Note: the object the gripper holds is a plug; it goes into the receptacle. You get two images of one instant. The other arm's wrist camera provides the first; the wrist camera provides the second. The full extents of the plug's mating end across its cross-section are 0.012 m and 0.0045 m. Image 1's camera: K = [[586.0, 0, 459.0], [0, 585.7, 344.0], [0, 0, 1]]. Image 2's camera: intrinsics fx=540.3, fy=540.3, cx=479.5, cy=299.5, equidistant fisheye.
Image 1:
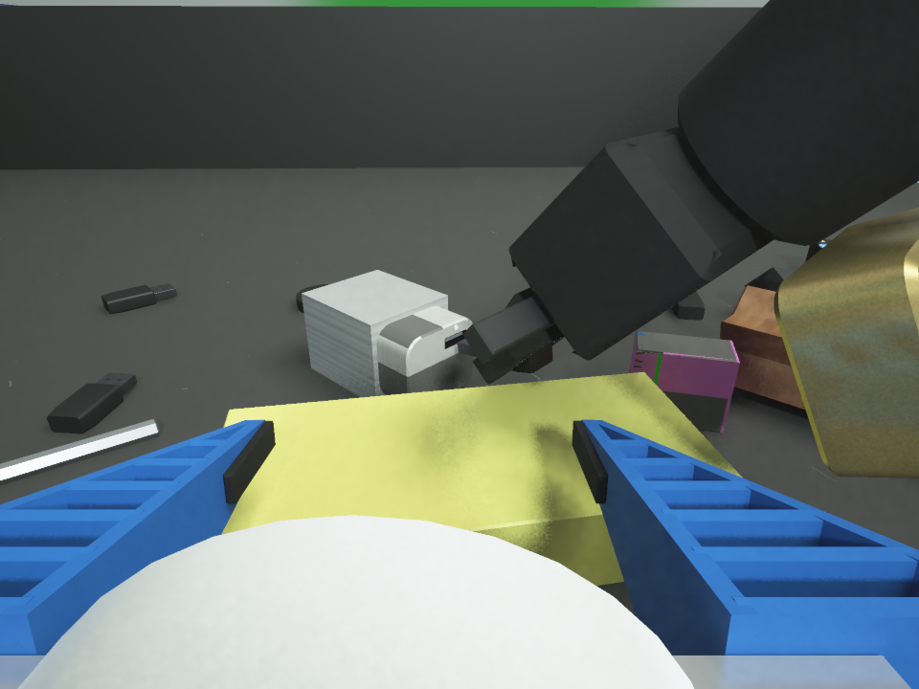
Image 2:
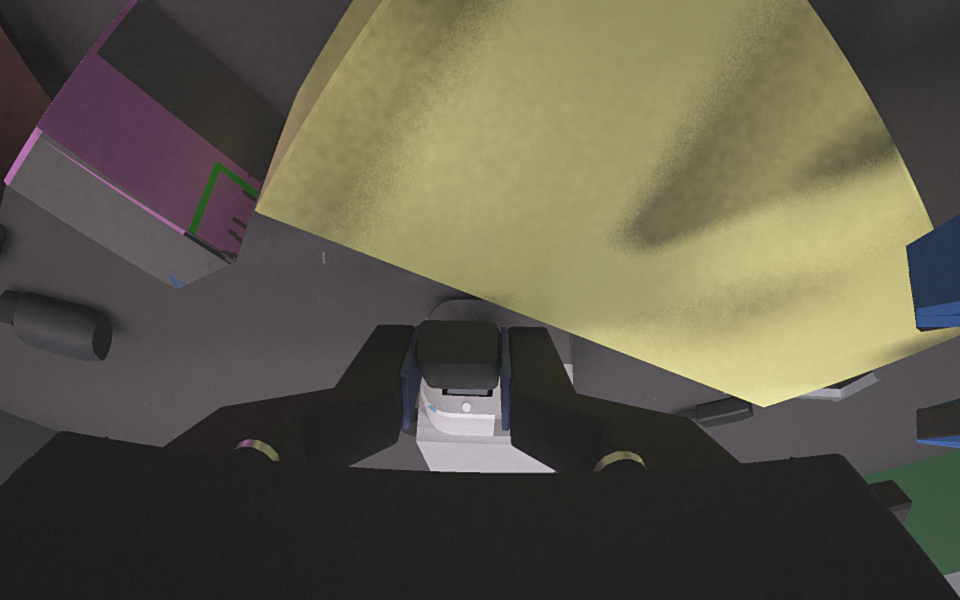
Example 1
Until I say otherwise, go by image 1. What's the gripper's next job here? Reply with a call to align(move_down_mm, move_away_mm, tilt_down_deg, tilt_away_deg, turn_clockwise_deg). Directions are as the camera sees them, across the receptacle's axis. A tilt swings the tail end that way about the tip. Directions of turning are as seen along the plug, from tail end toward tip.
align(0.7, -0.1, 8, 6, 1)
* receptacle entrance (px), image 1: x=455, y=339
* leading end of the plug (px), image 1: x=467, y=342
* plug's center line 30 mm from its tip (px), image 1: x=528, y=355
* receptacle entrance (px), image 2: x=467, y=386
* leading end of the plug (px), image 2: x=464, y=379
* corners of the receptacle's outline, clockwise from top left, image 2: x=442, y=376, x=493, y=378, x=492, y=397, x=441, y=395
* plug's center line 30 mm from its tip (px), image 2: x=459, y=349
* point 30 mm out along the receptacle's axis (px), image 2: x=463, y=334
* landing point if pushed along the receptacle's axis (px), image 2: x=465, y=388
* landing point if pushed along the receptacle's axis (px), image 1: x=456, y=337
